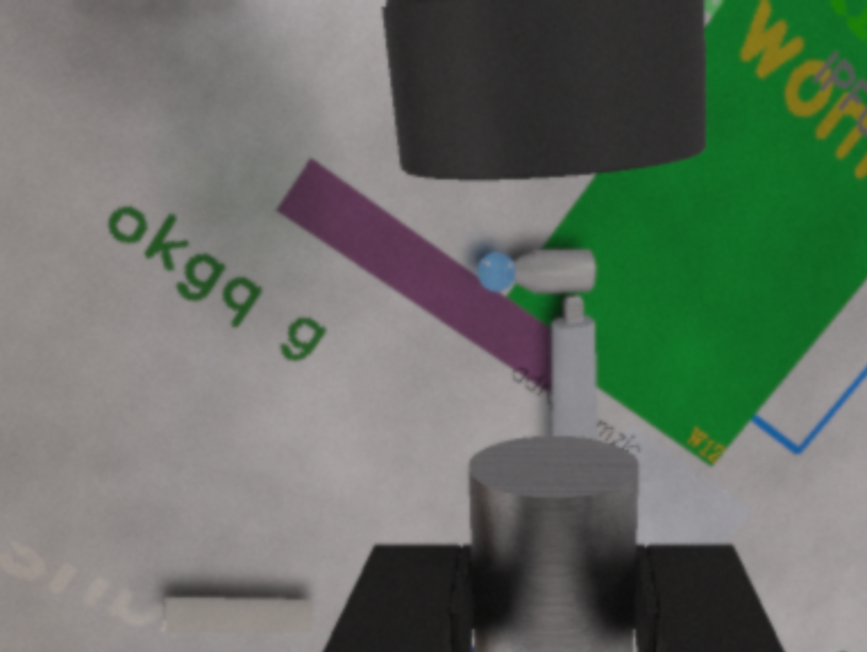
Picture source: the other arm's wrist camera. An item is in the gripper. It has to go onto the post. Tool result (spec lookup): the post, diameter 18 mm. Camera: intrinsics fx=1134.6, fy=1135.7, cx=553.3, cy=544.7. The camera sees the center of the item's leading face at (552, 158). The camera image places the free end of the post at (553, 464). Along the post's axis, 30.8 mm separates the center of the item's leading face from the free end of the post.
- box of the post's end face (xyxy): [468, 435, 639, 497]
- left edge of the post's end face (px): (468, 464)
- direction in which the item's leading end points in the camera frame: [0.07, 0.90, 0.42]
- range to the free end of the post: 12.0 cm
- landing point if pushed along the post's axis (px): (553, 466)
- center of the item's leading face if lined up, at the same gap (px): (553, 157)

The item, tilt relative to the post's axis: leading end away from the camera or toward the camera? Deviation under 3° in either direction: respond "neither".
neither

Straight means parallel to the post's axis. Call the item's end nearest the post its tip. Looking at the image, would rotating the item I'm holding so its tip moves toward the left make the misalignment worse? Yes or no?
No

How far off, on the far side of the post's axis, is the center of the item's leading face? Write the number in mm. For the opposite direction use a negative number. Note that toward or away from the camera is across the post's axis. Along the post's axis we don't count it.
-0.5

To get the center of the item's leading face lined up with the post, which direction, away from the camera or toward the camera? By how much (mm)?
away, 0.5 mm
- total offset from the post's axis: 0.5 mm
